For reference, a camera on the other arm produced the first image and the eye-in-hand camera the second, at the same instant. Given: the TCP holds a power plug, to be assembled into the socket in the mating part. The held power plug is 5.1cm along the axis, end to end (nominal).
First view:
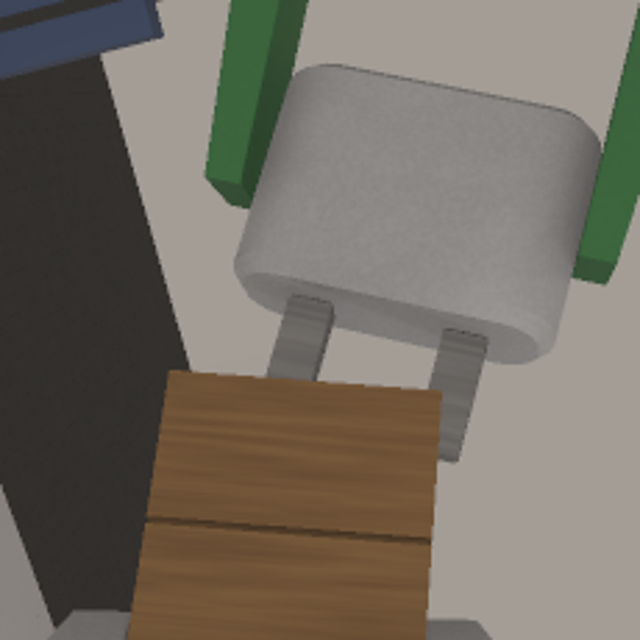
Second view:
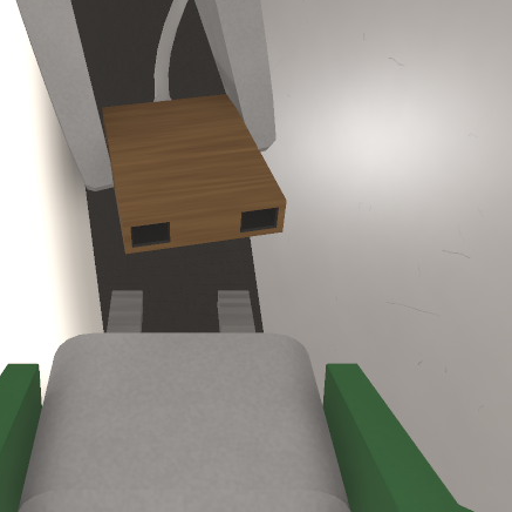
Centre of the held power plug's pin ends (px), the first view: [356, 437]
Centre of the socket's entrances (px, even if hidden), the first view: [306, 396]
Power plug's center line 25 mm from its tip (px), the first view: [402, 273]
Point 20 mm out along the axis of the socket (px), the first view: [322, 257]
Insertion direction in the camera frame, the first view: [-0.08, 0.95, -0.32]
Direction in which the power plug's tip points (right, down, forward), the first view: [-0.25, 0.95, -0.19]
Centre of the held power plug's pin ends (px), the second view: [180, 296]
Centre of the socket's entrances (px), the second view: [205, 227]
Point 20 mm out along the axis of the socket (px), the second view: [231, 301]
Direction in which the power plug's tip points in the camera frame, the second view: [0.00, -0.54, 0.84]
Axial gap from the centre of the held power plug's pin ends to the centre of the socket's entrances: 3 mm
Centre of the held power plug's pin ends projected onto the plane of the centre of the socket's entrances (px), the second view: [177, 287]
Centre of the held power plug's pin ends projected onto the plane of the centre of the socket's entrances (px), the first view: [355, 455]
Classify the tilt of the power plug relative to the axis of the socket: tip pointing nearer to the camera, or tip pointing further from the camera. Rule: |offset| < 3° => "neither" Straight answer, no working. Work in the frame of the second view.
Further
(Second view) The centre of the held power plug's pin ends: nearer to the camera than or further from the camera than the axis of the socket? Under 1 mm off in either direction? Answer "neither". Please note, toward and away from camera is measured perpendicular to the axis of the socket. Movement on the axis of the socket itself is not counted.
Further
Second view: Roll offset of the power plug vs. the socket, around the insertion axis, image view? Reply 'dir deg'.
cw 2
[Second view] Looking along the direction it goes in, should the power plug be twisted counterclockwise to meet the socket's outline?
Yes.
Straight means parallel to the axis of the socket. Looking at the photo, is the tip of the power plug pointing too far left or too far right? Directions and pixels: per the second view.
It's pointing too far right.
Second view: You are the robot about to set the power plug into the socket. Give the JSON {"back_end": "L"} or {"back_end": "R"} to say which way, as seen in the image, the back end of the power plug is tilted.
{"back_end": "L"}
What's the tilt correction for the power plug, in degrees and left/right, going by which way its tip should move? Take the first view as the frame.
9° right
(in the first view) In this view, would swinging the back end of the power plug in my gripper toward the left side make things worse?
No
